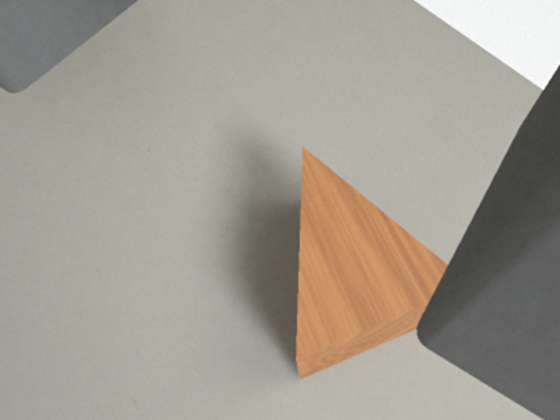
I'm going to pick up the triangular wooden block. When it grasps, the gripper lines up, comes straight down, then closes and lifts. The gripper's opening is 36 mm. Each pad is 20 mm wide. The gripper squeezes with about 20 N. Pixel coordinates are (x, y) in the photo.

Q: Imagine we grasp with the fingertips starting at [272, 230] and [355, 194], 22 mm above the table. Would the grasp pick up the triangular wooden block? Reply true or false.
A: true
